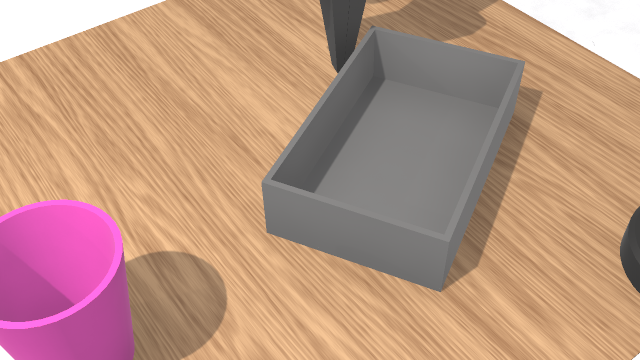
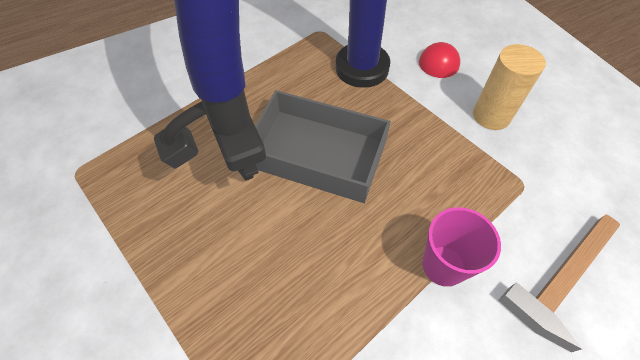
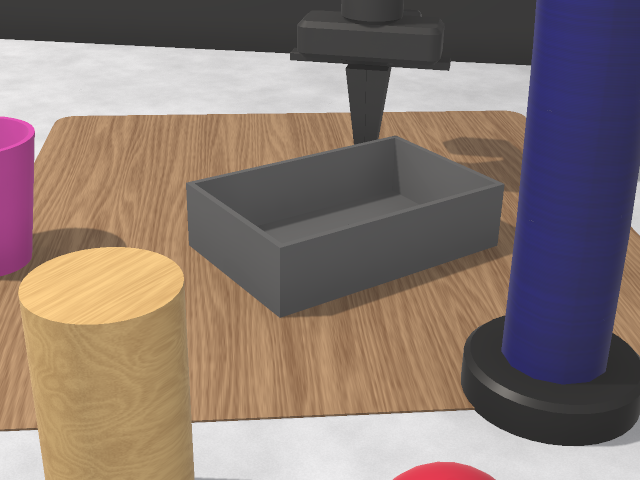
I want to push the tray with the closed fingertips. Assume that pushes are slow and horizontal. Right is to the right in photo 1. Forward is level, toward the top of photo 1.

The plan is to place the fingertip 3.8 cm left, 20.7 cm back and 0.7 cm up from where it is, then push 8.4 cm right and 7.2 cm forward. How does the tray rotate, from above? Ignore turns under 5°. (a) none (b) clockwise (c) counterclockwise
c
